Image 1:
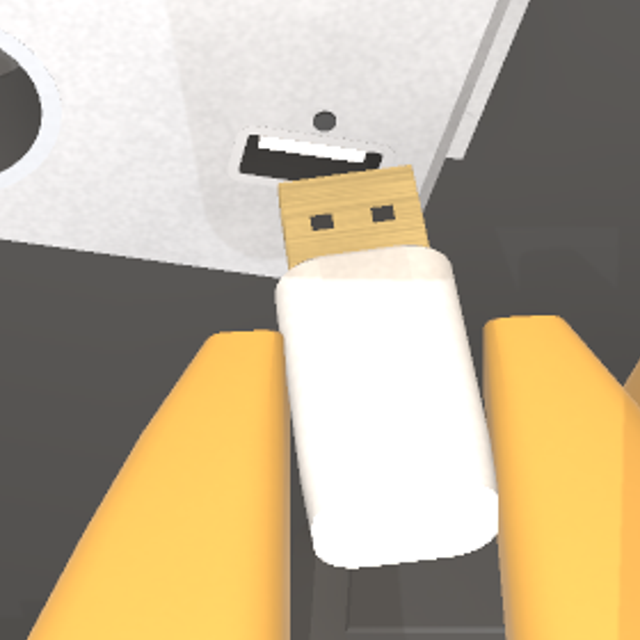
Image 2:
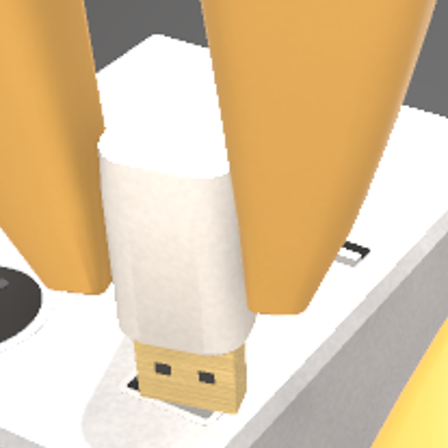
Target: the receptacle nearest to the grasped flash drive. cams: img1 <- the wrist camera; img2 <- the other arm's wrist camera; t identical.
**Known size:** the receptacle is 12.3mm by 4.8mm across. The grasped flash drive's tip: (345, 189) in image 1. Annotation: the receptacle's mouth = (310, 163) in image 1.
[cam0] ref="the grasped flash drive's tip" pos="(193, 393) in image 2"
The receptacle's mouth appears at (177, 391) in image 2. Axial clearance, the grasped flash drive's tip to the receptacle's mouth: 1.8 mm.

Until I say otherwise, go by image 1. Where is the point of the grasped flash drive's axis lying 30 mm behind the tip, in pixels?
(393, 456)
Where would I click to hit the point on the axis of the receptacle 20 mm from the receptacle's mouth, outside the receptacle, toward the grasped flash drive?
(317, 329)
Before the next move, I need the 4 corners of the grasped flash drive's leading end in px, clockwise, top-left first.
(276, 181), (411, 162), (412, 198), (280, 216)
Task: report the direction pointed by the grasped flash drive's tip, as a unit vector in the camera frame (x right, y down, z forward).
[-0.05, -0.79, 0.61]
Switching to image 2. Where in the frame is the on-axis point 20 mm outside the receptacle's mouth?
(153, 261)
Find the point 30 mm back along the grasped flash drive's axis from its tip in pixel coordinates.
(178, 195)
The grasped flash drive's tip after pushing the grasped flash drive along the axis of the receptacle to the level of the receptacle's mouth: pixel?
(195, 404)
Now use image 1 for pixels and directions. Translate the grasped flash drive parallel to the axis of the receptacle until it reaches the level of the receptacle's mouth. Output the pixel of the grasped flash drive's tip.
(344, 175)
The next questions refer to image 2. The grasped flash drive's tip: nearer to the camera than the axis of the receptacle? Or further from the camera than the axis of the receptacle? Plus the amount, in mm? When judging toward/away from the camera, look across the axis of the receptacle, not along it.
nearer, 3.0 mm
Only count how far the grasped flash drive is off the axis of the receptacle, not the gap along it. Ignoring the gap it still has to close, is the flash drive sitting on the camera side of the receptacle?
Yes
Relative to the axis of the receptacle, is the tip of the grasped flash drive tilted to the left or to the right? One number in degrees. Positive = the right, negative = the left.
-4
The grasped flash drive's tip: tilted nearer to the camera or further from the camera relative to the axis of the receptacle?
further
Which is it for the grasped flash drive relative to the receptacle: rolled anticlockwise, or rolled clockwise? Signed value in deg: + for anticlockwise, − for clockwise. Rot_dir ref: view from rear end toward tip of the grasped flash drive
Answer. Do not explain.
17
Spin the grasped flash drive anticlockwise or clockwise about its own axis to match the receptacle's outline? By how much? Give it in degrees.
clockwise, 17 degrees
